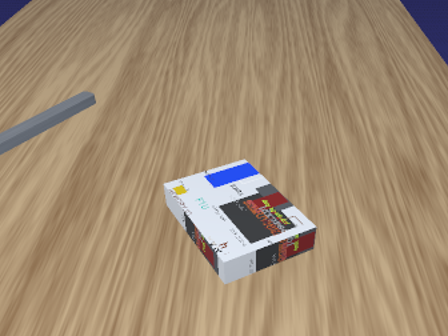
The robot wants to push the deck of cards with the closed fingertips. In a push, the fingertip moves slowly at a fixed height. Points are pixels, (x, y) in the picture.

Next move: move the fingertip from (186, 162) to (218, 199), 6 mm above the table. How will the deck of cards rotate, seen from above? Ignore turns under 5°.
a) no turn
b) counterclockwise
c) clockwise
a
